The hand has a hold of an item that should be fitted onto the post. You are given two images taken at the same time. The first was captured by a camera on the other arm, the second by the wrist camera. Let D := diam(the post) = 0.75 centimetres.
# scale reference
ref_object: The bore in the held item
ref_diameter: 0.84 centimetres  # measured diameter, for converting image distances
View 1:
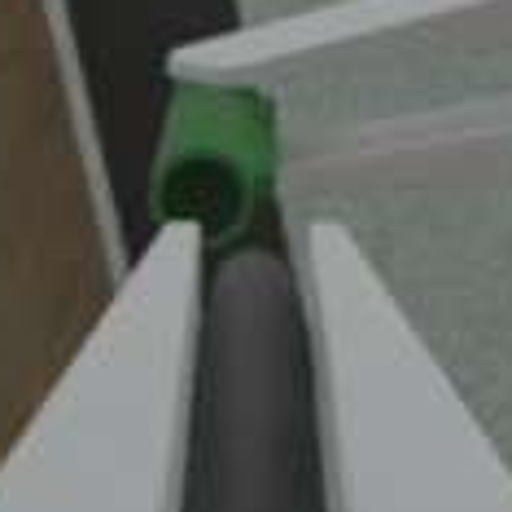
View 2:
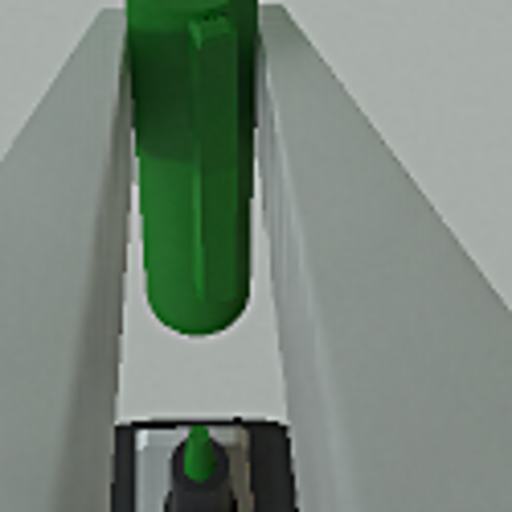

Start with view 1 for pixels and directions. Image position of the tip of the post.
[253, 262]
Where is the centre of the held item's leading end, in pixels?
[201, 198]
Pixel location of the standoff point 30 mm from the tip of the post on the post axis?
[253, 180]
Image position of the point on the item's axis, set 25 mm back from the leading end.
[209, 143]
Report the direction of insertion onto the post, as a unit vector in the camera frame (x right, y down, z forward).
[0.00, 0.17, -0.99]
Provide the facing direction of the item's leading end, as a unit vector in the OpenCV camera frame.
[-0.01, 0.17, -0.99]
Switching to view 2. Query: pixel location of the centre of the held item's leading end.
[198, 288]
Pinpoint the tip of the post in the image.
[198, 434]
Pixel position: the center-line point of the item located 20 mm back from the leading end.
[195, 186]
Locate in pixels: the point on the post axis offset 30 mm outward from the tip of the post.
[195, 305]
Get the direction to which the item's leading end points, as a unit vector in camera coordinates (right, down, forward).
[0.02, 0.64, 0.77]
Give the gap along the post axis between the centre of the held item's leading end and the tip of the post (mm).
23.4
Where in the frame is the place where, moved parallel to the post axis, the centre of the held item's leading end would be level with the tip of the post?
[200, 388]
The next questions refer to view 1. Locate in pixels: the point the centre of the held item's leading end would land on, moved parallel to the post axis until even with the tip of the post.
[193, 265]
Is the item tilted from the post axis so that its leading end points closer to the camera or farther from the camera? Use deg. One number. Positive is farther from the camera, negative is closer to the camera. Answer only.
0.0
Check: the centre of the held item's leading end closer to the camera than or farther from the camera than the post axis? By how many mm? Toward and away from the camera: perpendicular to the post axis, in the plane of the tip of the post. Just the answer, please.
0.6 mm farther
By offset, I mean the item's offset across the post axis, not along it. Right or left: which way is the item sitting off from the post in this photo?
left
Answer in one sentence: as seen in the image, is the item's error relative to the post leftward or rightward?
Its error is leftward.
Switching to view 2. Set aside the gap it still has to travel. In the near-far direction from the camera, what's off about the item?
It's too far from the camera.
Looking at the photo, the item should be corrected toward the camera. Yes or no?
Yes
